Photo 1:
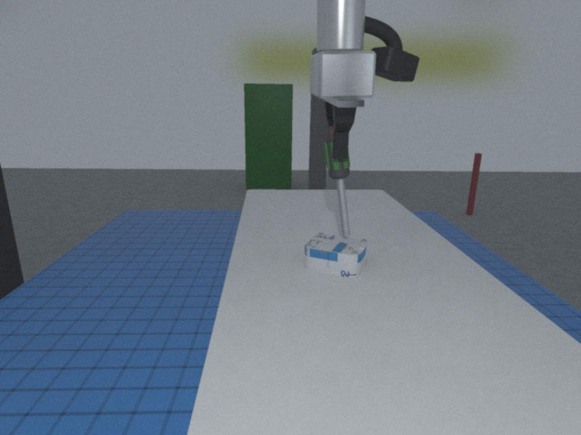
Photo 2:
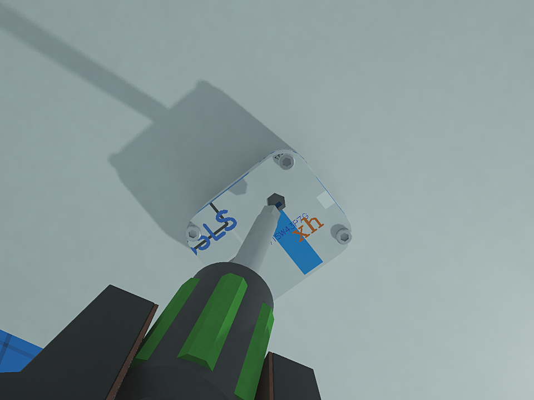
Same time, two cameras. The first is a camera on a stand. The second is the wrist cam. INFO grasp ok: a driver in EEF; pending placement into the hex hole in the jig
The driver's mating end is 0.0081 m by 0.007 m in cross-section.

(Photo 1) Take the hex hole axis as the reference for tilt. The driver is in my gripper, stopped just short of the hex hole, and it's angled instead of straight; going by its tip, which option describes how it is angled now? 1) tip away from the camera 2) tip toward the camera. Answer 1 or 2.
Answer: 2
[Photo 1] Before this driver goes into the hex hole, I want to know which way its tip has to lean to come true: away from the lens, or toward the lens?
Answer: Away from the lens
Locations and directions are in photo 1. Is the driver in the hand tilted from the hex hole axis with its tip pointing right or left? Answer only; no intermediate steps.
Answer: Right
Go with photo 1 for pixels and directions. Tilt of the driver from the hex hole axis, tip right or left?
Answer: Right
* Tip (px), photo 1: (346, 235)
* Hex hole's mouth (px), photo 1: (348, 242)
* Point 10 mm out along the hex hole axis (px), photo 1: (349, 233)
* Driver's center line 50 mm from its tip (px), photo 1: (341, 188)
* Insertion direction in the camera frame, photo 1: [-0.01, 0.96, 0.28]
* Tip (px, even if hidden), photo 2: (270, 213)
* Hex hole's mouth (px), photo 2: (275, 203)
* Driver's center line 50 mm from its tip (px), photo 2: (242, 273)
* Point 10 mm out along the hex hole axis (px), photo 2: (275, 208)
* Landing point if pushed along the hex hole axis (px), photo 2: (271, 208)
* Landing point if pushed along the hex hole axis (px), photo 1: (345, 242)
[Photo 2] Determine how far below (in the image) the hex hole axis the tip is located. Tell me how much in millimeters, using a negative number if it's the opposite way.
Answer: +2.4
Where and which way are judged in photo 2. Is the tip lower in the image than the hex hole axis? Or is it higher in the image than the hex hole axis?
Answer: Lower
